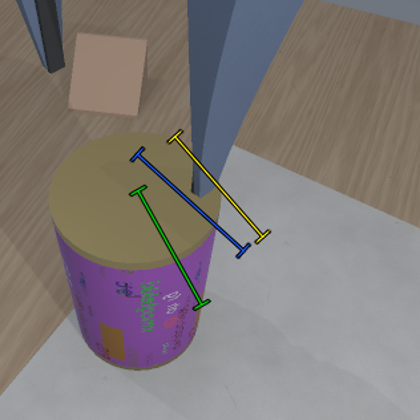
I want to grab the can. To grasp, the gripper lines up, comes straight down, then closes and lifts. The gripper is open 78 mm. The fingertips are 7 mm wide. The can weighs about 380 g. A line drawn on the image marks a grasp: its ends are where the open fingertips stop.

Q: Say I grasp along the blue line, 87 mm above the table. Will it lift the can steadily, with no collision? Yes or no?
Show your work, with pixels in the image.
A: Open fingertips: [137, 154] and [243, 250]
Way in: clear.
The fingers overlap it by 23 mm from their tips.
They meet a corner or a slope.
That's too steep for friction to hold.
Answer: No
